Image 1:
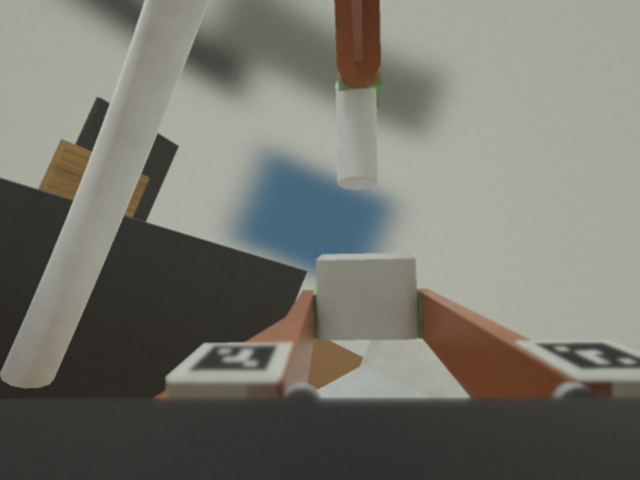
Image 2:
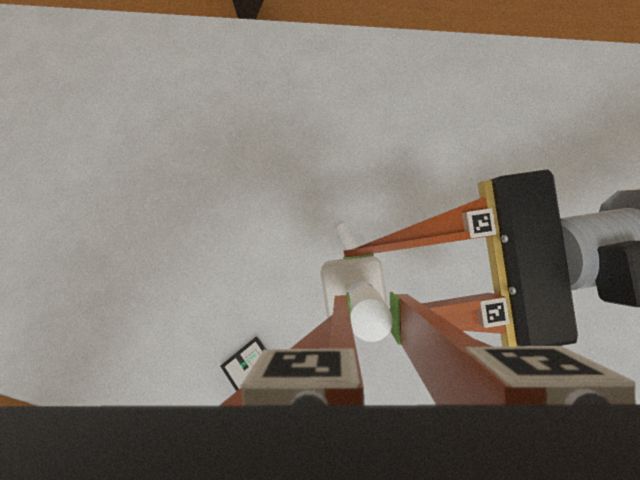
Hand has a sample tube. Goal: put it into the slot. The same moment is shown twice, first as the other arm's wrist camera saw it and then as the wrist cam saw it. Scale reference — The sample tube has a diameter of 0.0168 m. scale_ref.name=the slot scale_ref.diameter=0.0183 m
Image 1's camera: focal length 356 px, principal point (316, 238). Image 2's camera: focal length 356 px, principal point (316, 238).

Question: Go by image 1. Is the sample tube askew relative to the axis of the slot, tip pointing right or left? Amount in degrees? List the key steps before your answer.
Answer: Tip at (358, 184)
30 mm back along its center line: (356, 115)
If it were straight, that would be at (356, 114)
The difference has a component of 0.1 px right
At about 2.4 px/mm, that's 0.1 / 2.4 = 0.0 mm
Its back end leans asin(0.0 / 30) = 0° that way
Final answer: 0°
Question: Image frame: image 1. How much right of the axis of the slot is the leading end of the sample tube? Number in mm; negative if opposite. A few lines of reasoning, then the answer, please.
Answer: Tip at (358, 184), slot at (353, 255)
Gap along the axis ≈ 28.9 mm
Pushed straight in, it lands at (359, 255)
Its miss has a component of 6.4 px right
Scale that way ≈ 2.49 px/mm
Offset = 6.4 / 2.49 = 2.6 mm
Final answer: 2.6
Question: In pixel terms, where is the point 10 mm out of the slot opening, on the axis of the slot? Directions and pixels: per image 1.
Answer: (352, 230)
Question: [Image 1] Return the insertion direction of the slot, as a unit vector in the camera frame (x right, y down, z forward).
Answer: [0.02, 1.00, -0.08]
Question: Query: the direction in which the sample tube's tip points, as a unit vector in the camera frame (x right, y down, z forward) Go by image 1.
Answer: [0.01, 0.99, -0.11]
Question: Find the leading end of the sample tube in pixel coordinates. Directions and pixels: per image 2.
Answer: (365, 301)
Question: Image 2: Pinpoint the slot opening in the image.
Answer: (361, 296)
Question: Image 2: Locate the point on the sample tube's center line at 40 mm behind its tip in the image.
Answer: (370, 318)
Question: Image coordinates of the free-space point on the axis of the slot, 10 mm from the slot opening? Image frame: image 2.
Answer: (363, 299)
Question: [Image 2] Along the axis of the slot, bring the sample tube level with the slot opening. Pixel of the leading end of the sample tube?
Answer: (361, 292)
